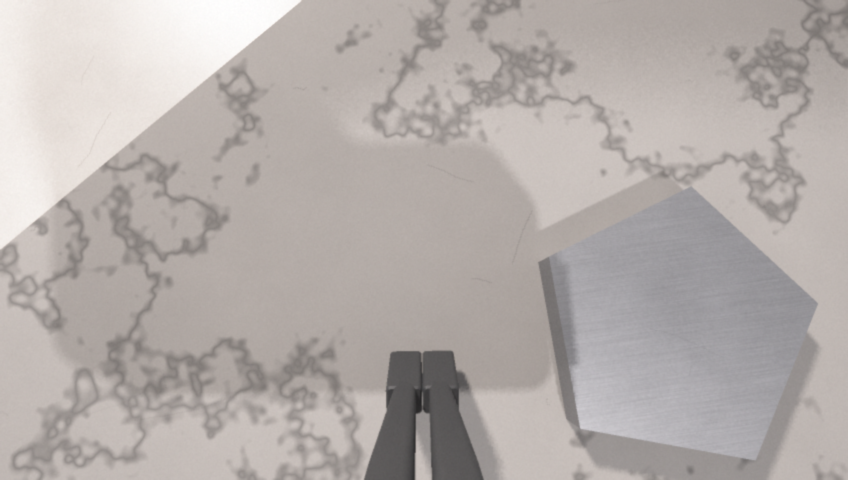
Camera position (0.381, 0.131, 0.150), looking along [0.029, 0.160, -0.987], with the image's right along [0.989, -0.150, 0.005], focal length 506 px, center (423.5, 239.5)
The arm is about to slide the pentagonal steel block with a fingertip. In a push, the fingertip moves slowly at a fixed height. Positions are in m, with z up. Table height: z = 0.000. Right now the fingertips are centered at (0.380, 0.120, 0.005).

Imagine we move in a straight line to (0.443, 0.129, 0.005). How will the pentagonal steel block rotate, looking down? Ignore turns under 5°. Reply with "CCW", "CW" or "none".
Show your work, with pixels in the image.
The push goes from (422, 362) to (637, 297).
In the image, it goes mostly right.
The center of mass is at (667, 323).
The push's line passes above the center of mass.
Pushing right, above the center of mass, turns it clockwise.
Answer: CW
